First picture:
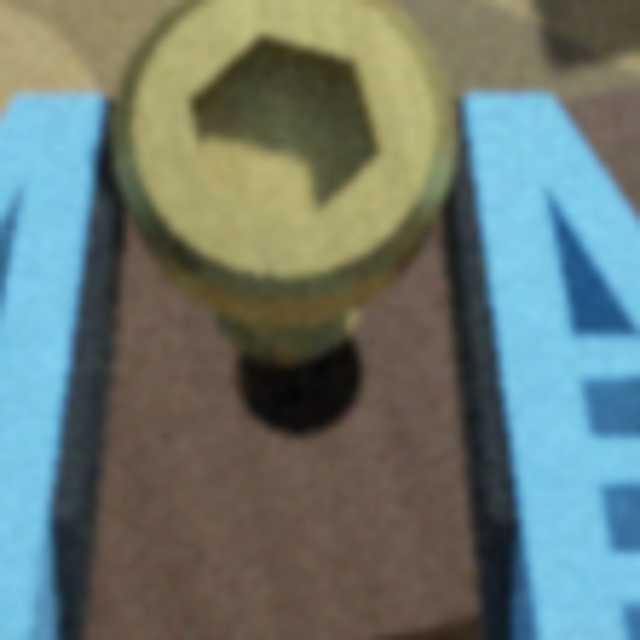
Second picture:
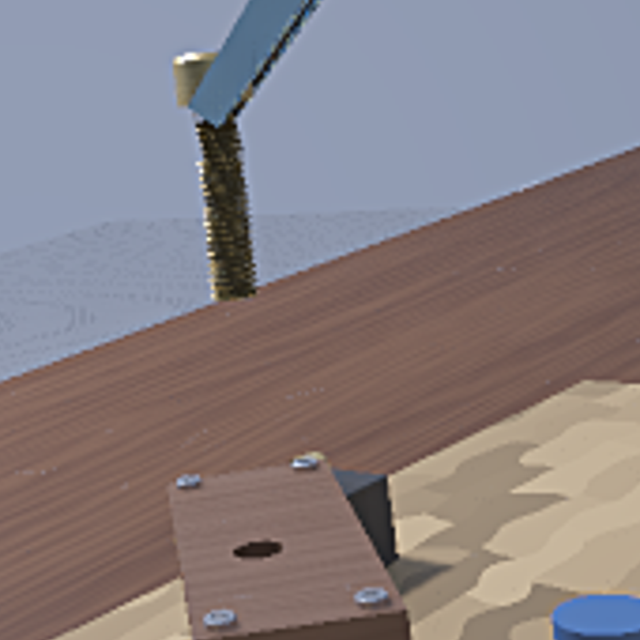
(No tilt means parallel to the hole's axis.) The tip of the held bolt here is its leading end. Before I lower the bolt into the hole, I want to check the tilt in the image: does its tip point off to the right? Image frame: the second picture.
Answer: No
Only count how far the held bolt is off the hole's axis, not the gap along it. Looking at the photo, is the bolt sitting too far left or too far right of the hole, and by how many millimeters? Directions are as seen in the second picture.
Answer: Too far right, 3.0 mm
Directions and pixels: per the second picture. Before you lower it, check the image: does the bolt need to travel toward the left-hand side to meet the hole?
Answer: Yes
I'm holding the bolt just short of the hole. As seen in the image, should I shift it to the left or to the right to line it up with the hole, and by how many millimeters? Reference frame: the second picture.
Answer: To the left, 3.0 mm
